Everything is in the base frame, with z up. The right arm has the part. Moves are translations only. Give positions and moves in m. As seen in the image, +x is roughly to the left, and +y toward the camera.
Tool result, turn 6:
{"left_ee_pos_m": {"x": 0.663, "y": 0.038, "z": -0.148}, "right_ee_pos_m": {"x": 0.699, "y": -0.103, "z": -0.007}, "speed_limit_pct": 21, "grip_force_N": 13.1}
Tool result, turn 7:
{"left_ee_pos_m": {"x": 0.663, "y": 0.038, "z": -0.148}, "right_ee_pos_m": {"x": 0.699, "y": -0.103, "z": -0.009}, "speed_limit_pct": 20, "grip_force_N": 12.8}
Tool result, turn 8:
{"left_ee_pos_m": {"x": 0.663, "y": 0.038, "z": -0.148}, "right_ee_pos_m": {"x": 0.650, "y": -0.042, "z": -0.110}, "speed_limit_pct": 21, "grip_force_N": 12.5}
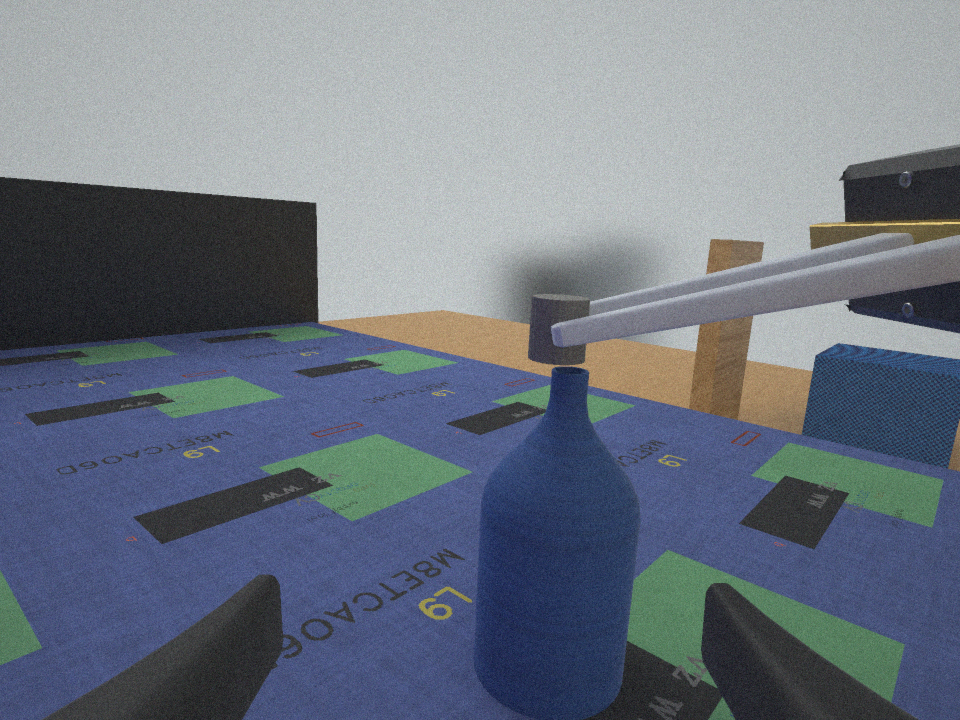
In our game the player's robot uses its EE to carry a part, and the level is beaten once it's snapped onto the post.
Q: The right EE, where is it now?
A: {"x": 0.650, "y": -0.042, "z": -0.110}
